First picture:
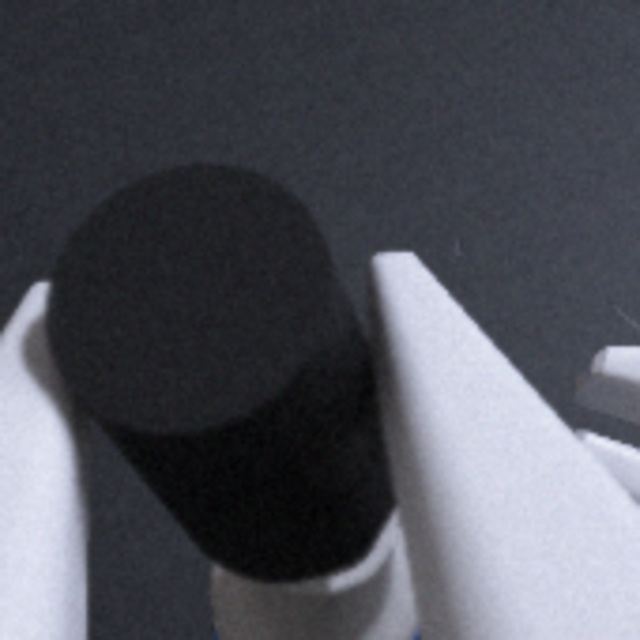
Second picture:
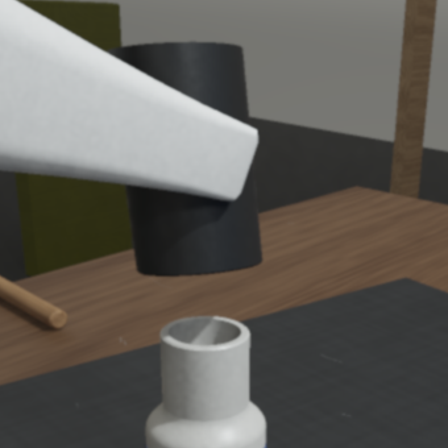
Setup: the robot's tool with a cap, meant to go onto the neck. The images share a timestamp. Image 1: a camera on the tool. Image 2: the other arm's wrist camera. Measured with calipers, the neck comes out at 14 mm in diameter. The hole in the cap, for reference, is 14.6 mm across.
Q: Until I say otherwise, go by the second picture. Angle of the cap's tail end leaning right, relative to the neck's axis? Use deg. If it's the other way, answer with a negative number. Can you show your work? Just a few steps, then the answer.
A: Leading end at (200, 266)
30 mm back along its center line: (177, 63)
If it were straight, that would be at (197, 63)
The difference has a component of 20.6 px left
At about 7.15 px/mm, that's 20.6 / 7.15 = 2.9 mm
Its tail end leans asin(2.9 / 30) = 6° that way, so its leading end points right
So: -6

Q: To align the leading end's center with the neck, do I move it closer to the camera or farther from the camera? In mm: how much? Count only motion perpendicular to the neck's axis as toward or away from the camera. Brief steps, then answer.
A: The second picture: leading end at (200, 266), neck at (205, 331)
The first picture: leading end at (288, 464), neck at (316, 513)
Let g be the gap along the axis, d the offset away from the second picture's camera, and s the offset to the right in the second picture
s ≈ -0.5 mm
In the second picture it looks 10.1 mm out along the axis: 0.93 g + 0.38 d = 10.1
In the first picture it looks -2.3 mm across the axis (right is positive): -0.98 d + 0.18 s = -2.3
Solving: g = 9.9 mm, d = 2.3 mm
So: 2.3 mm closer

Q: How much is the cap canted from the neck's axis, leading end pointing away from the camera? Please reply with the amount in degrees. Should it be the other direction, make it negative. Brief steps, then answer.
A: If it were straight, the cap would be seen about 72° from end-on
It's seen about 83° from end-on
Its tail end leans 83 - 72 = 11° farther from the camera, so its leading end points closer to the camera
So: -11
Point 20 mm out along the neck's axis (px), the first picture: (317, 408)
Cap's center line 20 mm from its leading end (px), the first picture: (229, 364)
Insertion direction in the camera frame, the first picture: [0.02, 0.61, 0.80]
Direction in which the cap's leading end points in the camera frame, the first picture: [0.22, 0.54, 0.81]
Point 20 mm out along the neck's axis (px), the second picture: (203, 207)
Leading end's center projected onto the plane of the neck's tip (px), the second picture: (201, 326)
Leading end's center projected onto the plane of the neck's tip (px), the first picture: (289, 514)

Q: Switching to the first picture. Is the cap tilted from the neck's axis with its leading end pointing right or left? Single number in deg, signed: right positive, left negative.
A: +12

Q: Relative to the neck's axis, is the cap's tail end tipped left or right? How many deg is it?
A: 12° left
